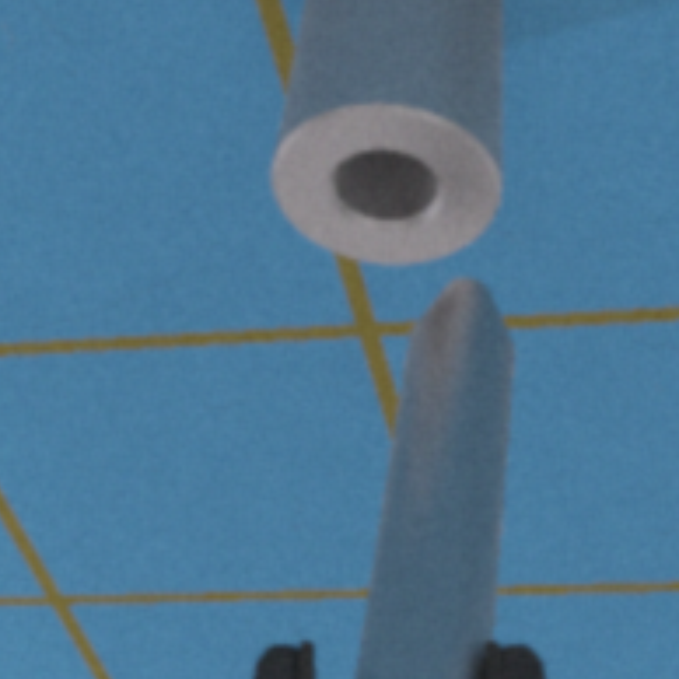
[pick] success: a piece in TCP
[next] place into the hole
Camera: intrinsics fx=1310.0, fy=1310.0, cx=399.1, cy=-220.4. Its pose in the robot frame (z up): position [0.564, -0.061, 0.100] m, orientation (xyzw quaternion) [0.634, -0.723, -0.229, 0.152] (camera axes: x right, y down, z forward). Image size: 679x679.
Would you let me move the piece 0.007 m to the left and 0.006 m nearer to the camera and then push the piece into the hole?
Not yet. Tilt the piece's rear end 4° to the right, pivoting on its leading end. Then make that move, and guide it straight in.
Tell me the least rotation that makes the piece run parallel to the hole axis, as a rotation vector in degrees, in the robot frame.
[4, -2, 0]
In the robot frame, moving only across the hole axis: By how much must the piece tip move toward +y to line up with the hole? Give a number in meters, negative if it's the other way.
0.006
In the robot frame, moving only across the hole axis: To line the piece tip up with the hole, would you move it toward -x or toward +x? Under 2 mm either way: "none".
+x
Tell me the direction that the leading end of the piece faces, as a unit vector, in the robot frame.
[-0.03, -0.07, -1.00]
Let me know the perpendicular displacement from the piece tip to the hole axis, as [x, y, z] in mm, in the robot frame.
[7.6, 6.2, 0.0]
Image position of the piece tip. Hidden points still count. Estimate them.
[468, 293]
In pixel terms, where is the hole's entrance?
[385, 191]
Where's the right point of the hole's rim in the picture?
[437, 195]
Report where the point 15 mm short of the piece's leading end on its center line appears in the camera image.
[447, 463]
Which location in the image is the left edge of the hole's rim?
[333, 187]
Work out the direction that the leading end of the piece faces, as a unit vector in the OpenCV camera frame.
[0.14, -0.50, 0.85]
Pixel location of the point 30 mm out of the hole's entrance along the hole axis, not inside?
[348, 558]
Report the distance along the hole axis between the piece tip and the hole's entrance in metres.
0.005 m
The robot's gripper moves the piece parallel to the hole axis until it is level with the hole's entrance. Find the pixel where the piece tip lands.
[469, 248]
